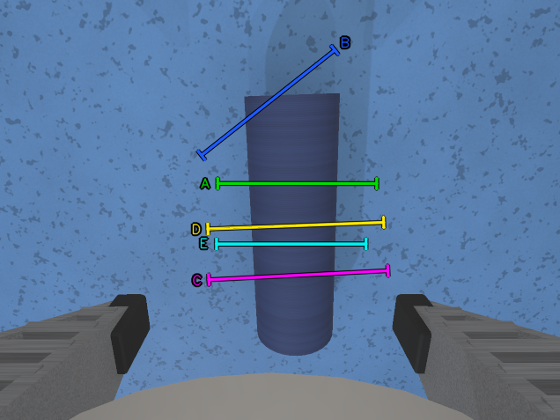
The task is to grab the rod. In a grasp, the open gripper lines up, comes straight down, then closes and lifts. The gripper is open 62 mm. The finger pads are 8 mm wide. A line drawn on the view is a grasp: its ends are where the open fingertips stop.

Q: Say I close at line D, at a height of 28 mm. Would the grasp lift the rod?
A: No
